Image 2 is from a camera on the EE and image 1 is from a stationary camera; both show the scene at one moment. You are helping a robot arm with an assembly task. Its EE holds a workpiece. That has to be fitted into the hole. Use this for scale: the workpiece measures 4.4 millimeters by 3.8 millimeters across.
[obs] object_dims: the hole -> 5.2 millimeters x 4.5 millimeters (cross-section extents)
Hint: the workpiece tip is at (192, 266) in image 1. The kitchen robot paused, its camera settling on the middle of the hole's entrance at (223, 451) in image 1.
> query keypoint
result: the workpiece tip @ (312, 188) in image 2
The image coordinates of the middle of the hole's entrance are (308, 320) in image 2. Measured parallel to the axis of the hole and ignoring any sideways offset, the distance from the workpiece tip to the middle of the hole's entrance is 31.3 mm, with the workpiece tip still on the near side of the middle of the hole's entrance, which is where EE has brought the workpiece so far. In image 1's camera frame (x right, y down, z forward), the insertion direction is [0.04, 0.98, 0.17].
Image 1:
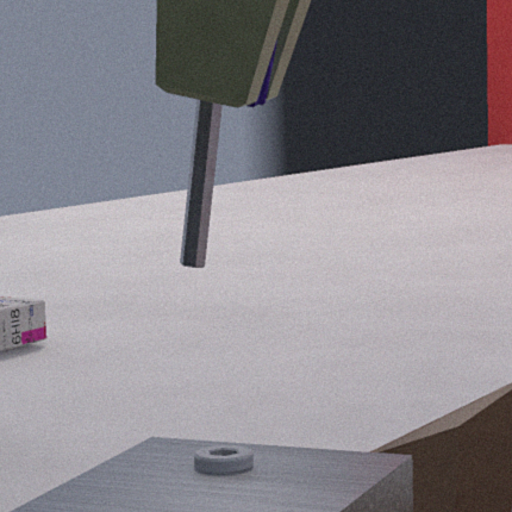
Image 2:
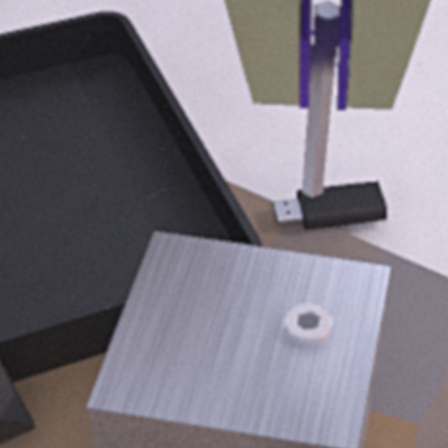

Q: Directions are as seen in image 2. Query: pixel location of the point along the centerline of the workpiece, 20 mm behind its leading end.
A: (319, 106)
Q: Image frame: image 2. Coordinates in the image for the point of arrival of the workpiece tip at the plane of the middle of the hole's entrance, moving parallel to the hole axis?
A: (309, 304)
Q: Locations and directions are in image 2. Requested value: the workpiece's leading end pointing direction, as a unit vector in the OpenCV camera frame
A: [-0.08, 0.44, 0.89]
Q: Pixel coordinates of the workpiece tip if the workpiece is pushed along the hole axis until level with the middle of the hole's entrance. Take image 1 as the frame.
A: (199, 450)
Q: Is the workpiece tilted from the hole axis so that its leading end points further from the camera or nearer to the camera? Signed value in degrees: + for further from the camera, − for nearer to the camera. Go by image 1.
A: 0
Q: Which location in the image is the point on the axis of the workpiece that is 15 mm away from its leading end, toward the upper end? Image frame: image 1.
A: (201, 175)
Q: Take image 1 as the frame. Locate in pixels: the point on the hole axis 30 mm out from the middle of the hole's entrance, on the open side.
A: (217, 274)
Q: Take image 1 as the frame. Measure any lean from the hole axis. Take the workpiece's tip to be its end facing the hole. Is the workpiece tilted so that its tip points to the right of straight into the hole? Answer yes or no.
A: no
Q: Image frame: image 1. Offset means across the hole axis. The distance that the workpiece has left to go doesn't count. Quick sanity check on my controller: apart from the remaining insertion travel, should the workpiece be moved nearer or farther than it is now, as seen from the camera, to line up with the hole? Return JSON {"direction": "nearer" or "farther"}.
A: {"direction": "nearer"}
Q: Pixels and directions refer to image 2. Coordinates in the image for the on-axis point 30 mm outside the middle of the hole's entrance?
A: (311, 210)
